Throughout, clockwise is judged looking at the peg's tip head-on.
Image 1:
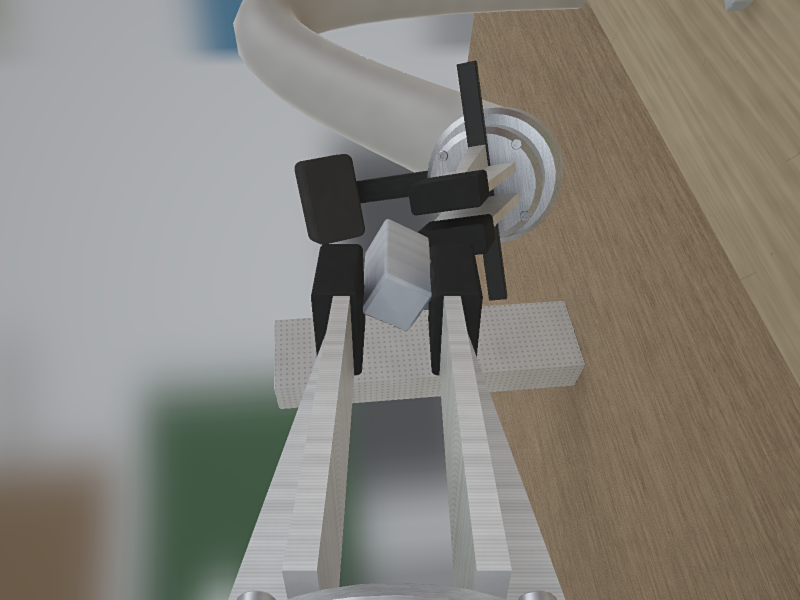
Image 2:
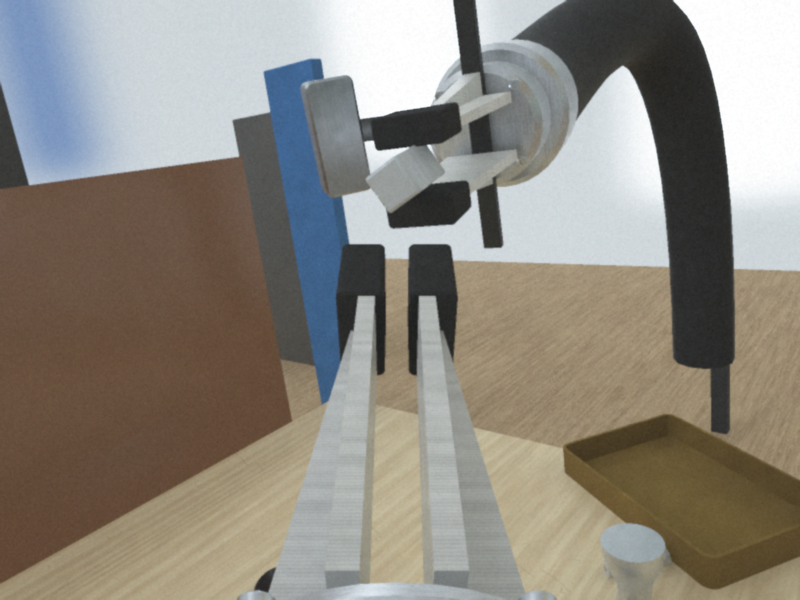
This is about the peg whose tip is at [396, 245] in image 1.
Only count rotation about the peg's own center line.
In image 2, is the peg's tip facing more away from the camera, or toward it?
toward

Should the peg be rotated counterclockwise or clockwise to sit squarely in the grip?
clockwise
